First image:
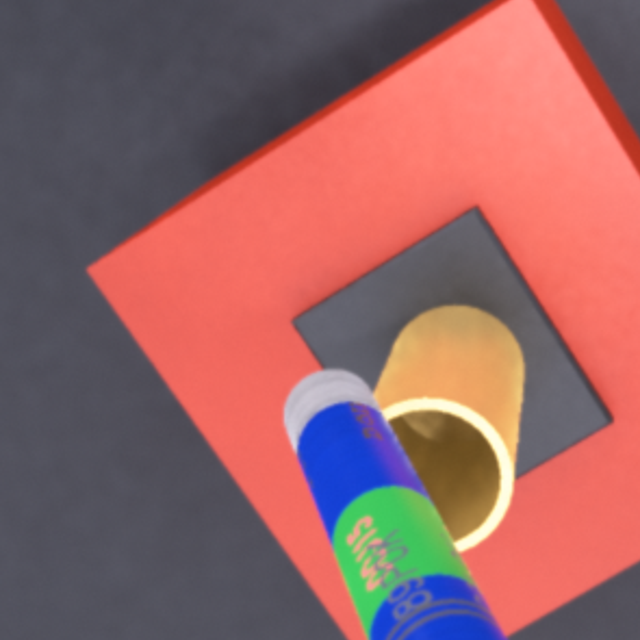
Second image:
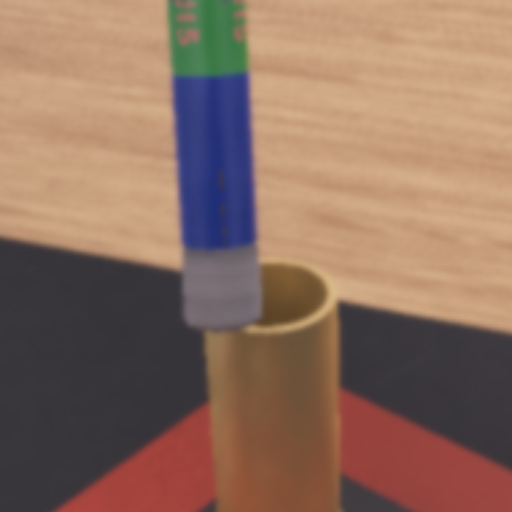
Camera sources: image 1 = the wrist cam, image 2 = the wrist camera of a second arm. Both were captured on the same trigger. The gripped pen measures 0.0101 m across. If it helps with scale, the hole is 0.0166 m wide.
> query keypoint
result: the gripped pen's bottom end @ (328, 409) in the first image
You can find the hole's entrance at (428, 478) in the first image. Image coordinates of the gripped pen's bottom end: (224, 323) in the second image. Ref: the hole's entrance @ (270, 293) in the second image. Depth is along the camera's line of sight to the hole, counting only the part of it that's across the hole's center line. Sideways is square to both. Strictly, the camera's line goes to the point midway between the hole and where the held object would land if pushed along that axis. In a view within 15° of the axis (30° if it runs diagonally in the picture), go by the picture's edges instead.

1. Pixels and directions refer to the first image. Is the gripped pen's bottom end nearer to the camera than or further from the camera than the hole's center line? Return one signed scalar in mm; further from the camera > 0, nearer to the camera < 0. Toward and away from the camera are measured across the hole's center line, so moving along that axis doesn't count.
-5.1

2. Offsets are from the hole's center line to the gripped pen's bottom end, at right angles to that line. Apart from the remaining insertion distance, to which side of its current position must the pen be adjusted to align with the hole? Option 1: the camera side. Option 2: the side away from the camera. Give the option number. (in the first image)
2

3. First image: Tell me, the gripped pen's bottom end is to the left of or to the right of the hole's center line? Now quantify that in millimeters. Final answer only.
left, 13.2 mm

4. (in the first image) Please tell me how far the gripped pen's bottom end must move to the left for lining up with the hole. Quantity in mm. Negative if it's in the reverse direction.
-13.2

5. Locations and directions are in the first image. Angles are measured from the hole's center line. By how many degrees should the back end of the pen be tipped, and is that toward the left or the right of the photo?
18°, toward the left.
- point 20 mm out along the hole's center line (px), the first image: (411, 544)
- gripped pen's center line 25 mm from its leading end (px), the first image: (371, 501)
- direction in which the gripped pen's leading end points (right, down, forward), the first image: [-0.30, -0.32, 0.90]
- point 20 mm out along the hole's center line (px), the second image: (265, 168)
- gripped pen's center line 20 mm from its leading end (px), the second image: (215, 173)
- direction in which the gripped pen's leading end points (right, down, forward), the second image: [0.04, 0.99, 0.15]
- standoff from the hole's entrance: 4.0 mm
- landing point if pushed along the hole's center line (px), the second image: (225, 348)
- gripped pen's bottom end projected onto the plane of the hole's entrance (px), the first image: (333, 399)
